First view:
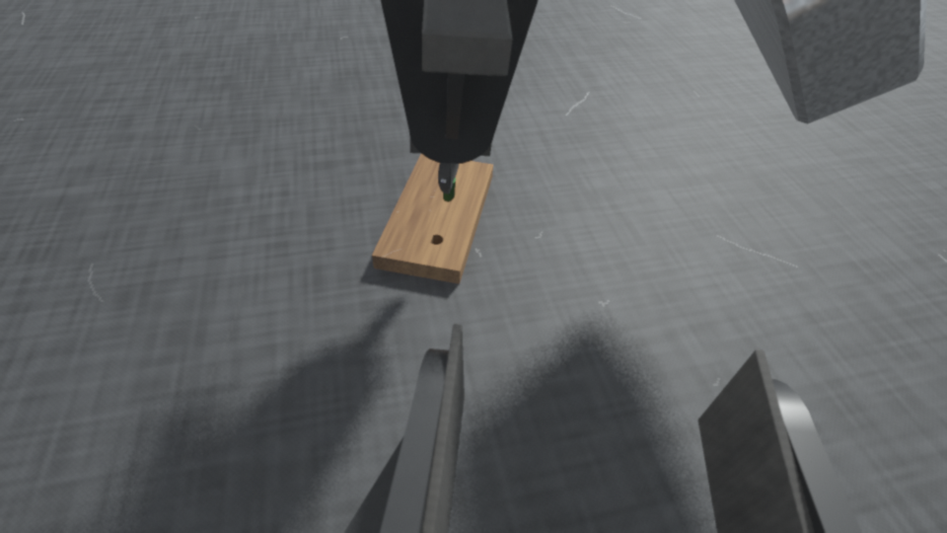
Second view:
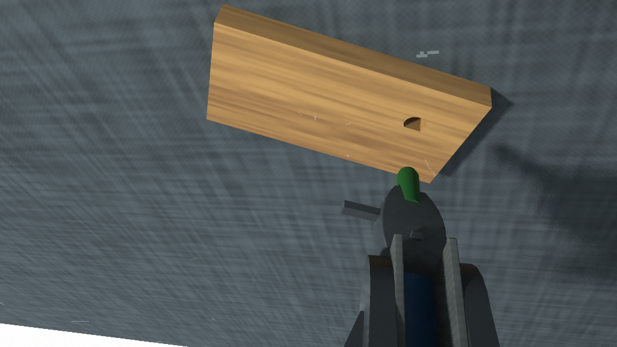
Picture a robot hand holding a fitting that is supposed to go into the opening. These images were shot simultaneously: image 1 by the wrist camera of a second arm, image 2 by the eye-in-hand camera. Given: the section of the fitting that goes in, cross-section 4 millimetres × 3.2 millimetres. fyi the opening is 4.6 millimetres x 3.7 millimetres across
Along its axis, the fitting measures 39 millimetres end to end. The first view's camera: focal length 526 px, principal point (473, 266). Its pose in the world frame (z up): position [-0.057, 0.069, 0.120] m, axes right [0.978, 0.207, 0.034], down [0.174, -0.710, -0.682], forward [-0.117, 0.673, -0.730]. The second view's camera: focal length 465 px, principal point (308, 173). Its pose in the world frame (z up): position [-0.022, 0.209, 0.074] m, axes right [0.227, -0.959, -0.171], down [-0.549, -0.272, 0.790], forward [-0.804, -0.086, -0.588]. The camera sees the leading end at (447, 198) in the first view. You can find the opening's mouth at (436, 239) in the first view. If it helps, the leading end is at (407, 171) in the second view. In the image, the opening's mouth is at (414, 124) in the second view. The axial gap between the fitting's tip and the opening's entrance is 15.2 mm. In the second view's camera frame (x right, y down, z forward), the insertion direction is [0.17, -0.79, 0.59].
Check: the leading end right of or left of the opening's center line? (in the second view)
Left
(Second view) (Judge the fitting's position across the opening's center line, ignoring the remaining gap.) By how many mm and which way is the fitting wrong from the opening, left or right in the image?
1 mm left
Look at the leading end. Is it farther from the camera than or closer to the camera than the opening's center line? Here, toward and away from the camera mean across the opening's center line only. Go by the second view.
Closer
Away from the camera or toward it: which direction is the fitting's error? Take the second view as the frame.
Toward the camera.
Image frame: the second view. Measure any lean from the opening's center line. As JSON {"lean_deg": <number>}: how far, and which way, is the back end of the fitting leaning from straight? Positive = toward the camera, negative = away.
{"lean_deg": 1.6}
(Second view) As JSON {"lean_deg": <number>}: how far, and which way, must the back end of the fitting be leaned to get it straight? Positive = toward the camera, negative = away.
{"lean_deg": -1.6}
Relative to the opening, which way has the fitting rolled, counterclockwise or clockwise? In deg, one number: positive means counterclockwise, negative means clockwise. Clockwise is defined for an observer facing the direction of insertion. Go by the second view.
-1.2
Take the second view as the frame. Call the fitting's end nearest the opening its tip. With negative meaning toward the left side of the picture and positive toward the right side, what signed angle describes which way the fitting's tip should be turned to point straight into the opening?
+4.3°
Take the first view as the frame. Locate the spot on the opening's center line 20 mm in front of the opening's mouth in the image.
(434, 188)
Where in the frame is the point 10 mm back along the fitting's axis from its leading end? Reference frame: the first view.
(449, 172)
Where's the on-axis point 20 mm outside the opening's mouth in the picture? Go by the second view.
(410, 205)
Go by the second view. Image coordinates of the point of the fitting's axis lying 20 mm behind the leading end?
(411, 271)
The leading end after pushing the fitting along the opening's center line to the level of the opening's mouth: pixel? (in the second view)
(410, 111)
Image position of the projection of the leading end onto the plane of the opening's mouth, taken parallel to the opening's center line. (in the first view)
(447, 236)
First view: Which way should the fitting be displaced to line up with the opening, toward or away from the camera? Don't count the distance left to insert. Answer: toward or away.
toward
